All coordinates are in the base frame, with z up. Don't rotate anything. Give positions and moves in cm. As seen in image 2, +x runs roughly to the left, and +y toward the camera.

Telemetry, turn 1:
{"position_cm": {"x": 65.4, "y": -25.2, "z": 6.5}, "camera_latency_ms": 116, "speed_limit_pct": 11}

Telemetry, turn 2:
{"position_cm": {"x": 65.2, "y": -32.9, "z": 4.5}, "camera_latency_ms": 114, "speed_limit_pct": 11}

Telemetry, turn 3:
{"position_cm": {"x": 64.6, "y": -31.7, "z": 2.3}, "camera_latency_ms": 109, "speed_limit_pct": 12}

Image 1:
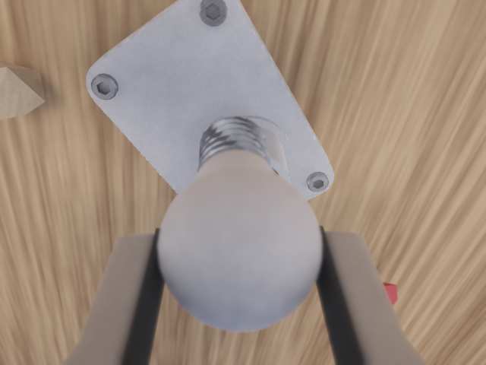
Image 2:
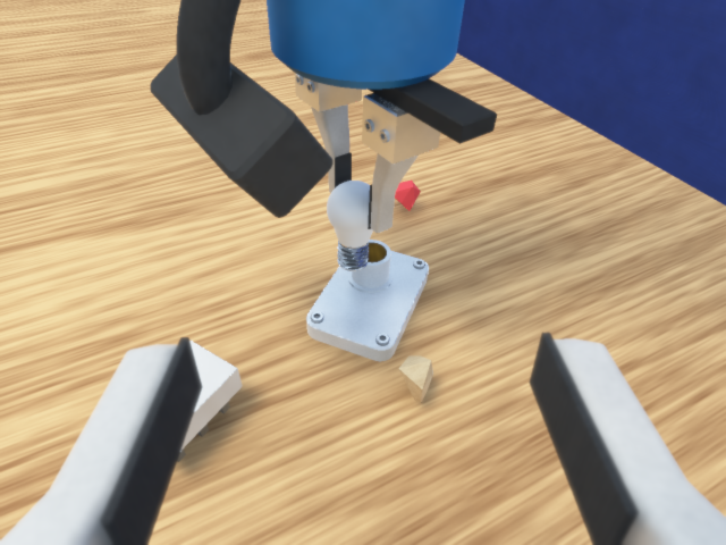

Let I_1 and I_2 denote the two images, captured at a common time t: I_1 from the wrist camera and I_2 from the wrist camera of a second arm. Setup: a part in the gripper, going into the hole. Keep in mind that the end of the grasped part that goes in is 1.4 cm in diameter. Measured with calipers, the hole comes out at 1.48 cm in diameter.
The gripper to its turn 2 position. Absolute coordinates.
{"x": 65.2, "y": -32.9, "z": 4.5}

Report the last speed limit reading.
12%
